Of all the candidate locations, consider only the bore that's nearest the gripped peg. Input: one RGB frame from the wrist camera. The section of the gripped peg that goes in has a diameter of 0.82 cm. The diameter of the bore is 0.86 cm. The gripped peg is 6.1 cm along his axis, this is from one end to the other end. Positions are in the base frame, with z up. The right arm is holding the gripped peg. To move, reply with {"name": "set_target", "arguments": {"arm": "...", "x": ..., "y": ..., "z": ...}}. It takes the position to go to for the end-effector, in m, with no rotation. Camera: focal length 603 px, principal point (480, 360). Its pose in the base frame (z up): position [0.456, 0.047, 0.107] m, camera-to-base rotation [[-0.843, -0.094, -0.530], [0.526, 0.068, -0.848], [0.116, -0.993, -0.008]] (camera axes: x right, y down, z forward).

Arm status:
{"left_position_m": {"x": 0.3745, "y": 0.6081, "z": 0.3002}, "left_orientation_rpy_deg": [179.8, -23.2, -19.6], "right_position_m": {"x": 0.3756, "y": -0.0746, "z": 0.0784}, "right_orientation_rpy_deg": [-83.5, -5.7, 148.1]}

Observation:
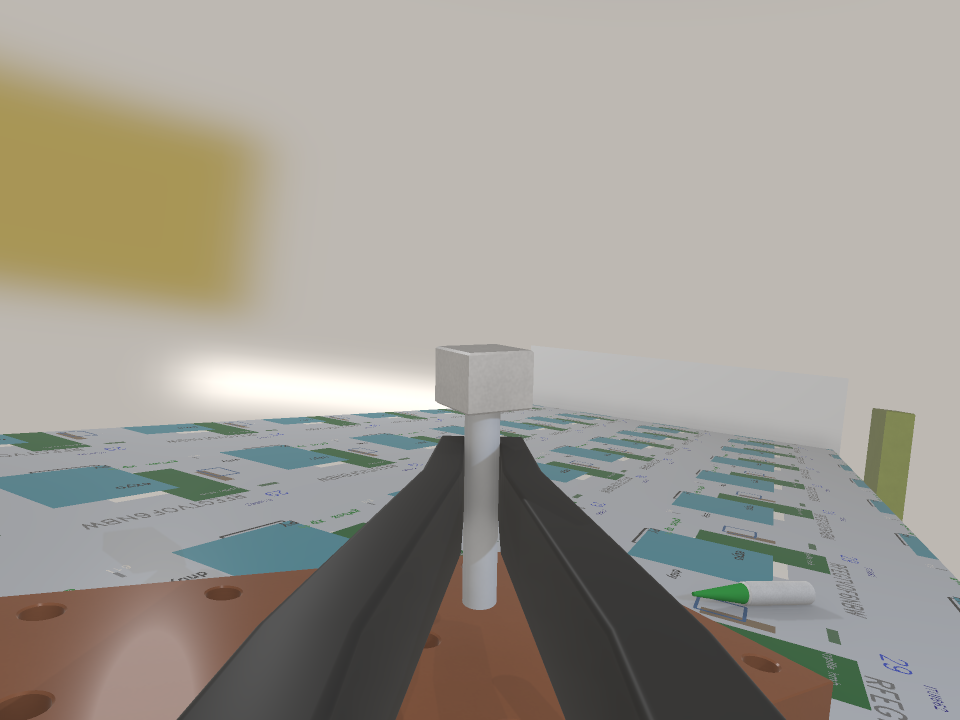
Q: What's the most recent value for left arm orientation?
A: [179.8, -23.2, -19.6]
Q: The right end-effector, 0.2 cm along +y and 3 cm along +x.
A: {"name": "set_target", "arguments": {"arm": "right", "x": 0.4056, "y": -0.0726, "z": 0.0784}}
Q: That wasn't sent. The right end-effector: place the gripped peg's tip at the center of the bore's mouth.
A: {"name": "set_target", "arguments": {"arm": "right", "x": 0.3861, "y": -0.0815, "z": 0.0677}}
